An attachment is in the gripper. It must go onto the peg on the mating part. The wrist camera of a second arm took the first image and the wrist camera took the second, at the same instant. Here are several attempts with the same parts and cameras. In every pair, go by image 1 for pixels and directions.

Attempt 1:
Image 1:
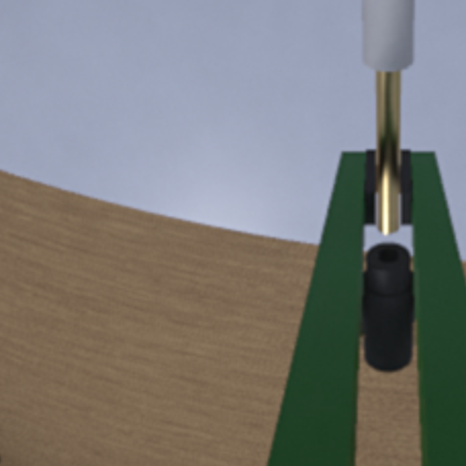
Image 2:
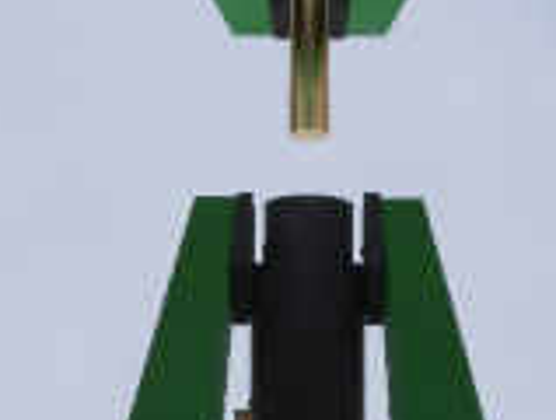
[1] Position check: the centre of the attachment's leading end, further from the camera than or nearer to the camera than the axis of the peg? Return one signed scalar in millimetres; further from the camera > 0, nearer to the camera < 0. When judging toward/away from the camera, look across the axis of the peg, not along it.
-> 0
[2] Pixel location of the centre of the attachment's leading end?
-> (388, 255)
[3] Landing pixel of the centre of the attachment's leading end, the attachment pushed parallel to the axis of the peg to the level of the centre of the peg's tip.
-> (388, 227)

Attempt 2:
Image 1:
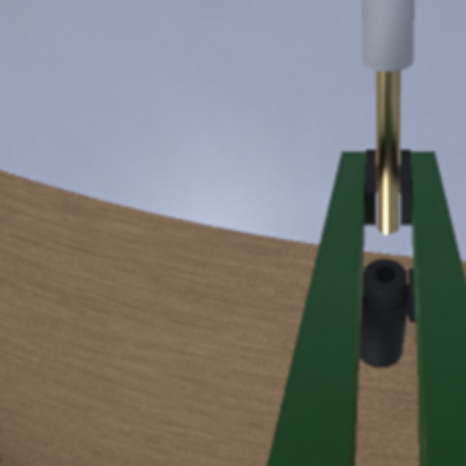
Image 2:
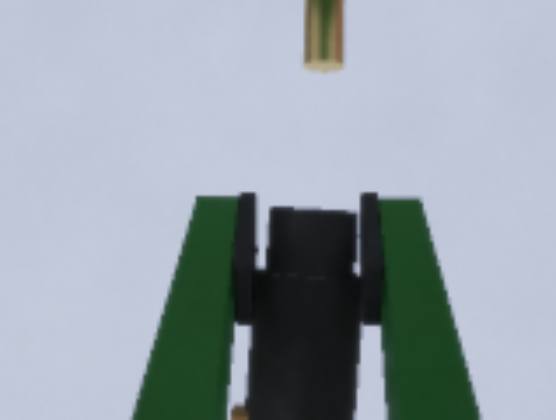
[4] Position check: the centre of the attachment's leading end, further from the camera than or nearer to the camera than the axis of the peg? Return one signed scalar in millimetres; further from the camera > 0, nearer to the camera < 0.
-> 3
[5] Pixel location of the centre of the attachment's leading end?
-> (385, 274)
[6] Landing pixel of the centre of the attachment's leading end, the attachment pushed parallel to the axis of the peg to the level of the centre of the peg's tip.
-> (384, 220)
